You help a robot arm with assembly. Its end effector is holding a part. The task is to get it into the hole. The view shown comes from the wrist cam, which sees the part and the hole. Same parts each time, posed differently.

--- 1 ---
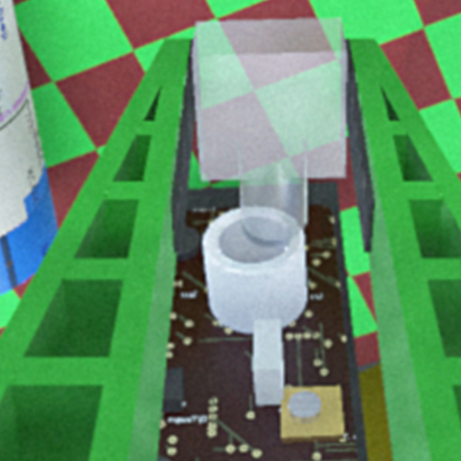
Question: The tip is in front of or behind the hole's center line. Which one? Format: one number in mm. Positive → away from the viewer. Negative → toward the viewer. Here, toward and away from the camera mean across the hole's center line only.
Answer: -0.3

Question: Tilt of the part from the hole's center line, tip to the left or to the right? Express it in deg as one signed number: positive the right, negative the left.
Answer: -2

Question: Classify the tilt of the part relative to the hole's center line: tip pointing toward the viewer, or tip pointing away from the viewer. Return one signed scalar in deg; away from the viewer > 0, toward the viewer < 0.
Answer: 0

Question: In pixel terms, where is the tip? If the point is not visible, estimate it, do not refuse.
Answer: (274, 220)

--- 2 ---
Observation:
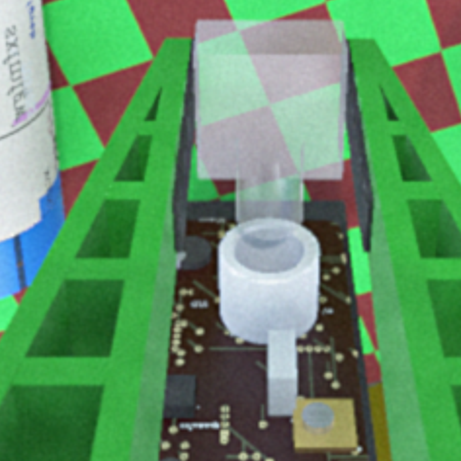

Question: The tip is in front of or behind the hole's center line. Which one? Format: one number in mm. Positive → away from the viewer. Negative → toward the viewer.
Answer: 0.1

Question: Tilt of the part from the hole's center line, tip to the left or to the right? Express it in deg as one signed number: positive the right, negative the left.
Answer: 0

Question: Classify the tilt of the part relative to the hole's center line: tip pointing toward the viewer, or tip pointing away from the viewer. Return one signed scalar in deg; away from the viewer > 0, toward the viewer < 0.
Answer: 2

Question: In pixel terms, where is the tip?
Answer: (269, 219)

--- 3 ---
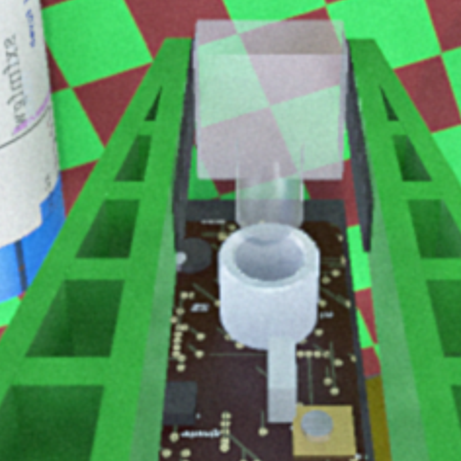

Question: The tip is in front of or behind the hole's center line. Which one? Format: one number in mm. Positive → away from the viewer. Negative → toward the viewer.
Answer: 0.0

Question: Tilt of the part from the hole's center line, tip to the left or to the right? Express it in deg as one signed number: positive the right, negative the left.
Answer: 0

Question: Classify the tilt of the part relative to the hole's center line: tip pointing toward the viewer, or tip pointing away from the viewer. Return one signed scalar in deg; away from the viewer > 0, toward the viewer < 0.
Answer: 0

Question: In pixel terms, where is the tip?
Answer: (269, 219)

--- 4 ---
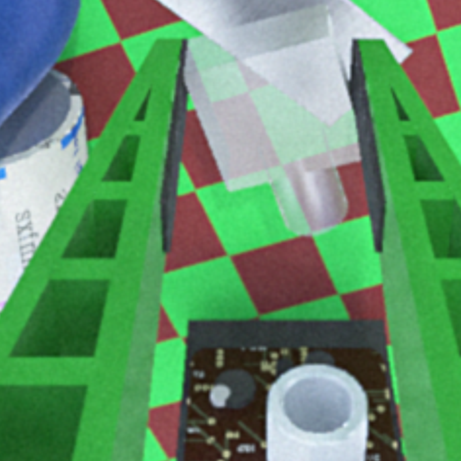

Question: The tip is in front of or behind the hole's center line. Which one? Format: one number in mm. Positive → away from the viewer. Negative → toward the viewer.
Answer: 12.4

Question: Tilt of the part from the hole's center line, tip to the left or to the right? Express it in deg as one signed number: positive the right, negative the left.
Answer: 17

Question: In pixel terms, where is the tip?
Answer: (316, 214)

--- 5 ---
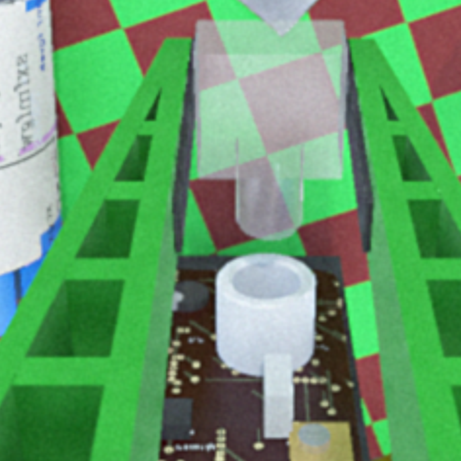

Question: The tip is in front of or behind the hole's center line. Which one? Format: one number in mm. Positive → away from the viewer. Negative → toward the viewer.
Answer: -1.8

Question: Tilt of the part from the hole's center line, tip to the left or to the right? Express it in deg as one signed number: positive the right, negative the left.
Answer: 0

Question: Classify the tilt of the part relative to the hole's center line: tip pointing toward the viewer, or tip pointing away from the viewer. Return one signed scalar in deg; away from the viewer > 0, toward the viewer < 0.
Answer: 11

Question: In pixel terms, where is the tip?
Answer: (269, 219)

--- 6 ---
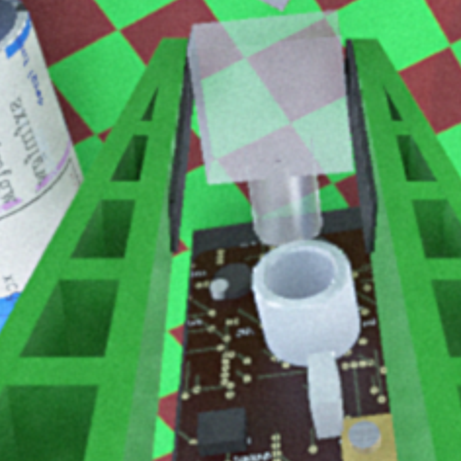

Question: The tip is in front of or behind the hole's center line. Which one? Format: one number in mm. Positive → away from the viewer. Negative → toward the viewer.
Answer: -3.4

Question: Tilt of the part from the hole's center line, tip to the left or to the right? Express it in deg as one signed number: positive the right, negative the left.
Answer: -5

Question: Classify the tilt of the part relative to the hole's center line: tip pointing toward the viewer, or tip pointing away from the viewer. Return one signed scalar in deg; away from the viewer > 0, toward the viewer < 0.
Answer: -7

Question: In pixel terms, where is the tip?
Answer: (288, 228)

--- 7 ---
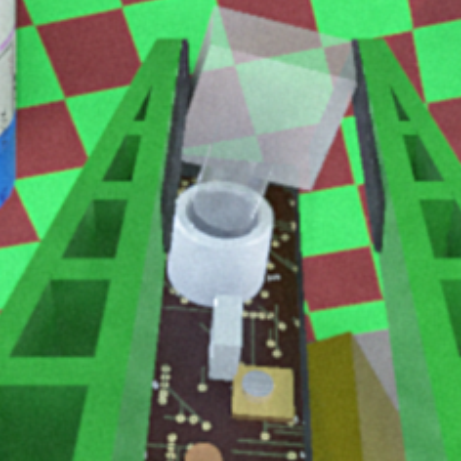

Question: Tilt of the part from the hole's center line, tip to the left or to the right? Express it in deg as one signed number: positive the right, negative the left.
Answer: -10

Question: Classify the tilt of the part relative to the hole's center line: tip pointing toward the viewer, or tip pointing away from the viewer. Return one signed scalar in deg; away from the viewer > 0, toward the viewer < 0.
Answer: 2

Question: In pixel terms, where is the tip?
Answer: (222, 207)

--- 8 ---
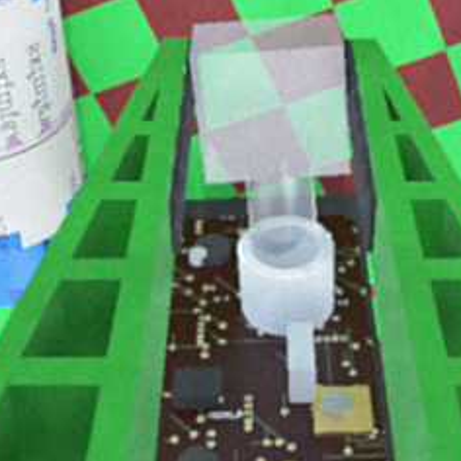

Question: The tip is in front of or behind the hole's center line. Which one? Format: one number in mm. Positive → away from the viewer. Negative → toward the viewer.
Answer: -7.9

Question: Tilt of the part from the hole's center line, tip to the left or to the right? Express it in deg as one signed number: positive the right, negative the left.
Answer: 3

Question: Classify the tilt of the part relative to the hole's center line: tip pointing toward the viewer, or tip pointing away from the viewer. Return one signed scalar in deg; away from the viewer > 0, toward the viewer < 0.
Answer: -1

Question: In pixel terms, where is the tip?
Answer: (283, 222)
